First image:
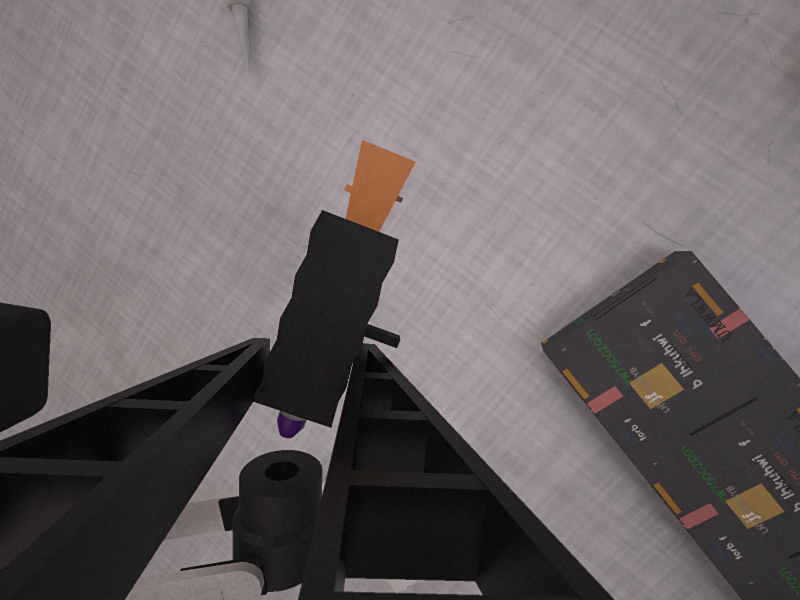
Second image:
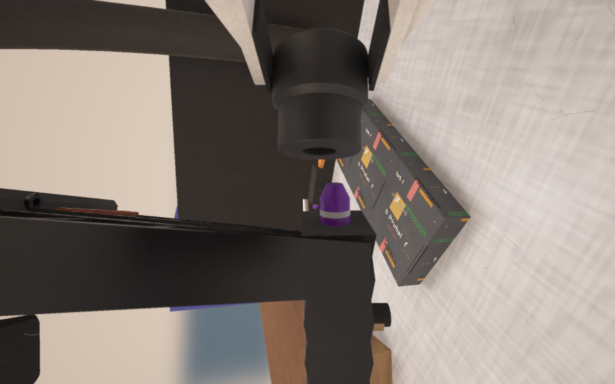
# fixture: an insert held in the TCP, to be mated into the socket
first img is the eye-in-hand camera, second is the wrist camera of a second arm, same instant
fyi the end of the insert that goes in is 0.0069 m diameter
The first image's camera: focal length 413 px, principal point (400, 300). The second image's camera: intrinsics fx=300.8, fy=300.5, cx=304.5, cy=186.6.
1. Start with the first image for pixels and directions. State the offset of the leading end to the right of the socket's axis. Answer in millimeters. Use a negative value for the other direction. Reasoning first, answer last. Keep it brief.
Leading end at (286, 434), socket at (281, 470)
Gap along the axis ≈ 7.4 mm
Pushed straight in, it lands at (285, 461)
Its miss has a component of 4.0 px right
Scale that way ≈ 4.27 px/mm
Offset = 4.0 / 4.27 = 0.9 mm
Answer: 0.9
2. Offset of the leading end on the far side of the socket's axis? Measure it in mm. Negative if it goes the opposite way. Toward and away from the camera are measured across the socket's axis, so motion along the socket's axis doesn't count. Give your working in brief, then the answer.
The first image: leading end at (286, 434), socket at (281, 470)
The second image: leading end at (334, 183), socket at (319, 151)
Let g be the gap along the axis, d the offset away from the first image's camera, and s the offset to the right in the first image
s ≈ 0.9 mm
In the first image it looks 8.1 mm out along the axis: 0.85 g + 0.53 d = 8.1
In the second image it looks 3.6 mm across the axis (right is positive): 0.98 d + 0.2 s = 3.6
Solving: g = 7.4 mm, d = 3.5 mm
Answer: 3.5
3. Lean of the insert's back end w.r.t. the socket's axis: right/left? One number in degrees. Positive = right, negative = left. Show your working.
Leading end at (286, 434)
50 mm back along its center line: (356, 242)
If it were straight, that would be at (289, 227)
The difference has a component of 66.6 px right
At about 4.46 px/mm, that's 66.6 / 4.46 = 14.9 mm
Its back end leans asin(14.9 / 50) = 17° that way, so its leading end points left
Answer: 17
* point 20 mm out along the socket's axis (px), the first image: (283, 391)
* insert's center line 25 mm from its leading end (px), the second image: (335, 284)
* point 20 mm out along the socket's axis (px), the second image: (318, 239)
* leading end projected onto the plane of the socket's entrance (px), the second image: (335, 152)
